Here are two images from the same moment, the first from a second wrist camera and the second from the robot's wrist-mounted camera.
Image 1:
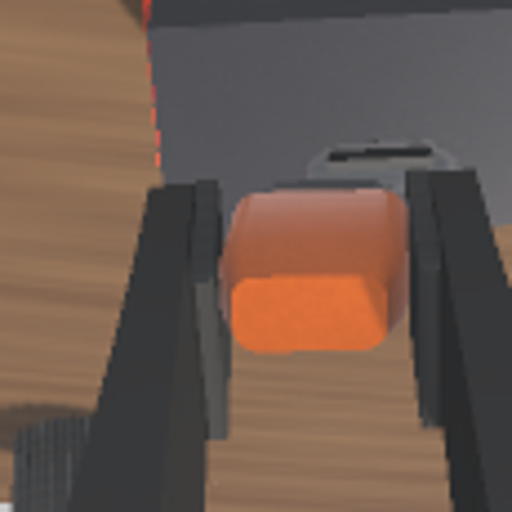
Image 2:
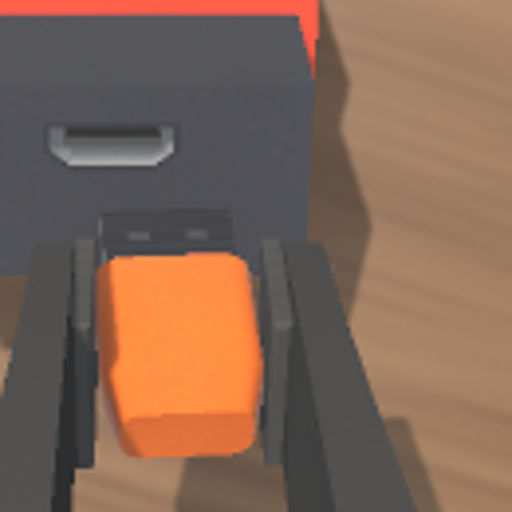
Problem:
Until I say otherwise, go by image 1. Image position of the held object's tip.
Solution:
[326, 201]
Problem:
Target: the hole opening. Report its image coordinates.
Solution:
[380, 168]
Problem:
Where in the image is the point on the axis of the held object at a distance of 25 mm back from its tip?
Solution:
[312, 292]
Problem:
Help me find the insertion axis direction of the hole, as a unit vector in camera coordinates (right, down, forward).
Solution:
[0.00, -0.44, 0.90]
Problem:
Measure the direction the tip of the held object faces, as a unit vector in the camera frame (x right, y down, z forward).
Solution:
[0.07, -0.23, 0.97]
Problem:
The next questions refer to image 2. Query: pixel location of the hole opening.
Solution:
[112, 146]
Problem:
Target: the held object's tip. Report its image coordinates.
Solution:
[164, 223]
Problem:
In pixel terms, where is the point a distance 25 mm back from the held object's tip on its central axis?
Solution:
[183, 396]
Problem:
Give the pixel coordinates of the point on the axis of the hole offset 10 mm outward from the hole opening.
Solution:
[110, 187]
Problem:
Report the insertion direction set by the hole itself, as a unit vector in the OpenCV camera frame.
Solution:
[0.00, -0.44, 0.90]
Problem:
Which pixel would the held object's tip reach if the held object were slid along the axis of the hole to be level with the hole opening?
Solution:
[163, 173]
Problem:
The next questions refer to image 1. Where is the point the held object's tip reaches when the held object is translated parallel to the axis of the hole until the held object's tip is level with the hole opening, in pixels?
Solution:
[323, 142]
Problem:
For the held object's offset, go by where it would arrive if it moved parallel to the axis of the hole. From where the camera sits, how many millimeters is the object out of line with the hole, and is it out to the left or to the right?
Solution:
6 mm, to the left
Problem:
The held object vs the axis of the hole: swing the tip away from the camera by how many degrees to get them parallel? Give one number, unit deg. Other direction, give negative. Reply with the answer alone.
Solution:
-13
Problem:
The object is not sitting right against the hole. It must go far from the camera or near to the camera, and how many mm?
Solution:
Far from the camera, by 4 mm.
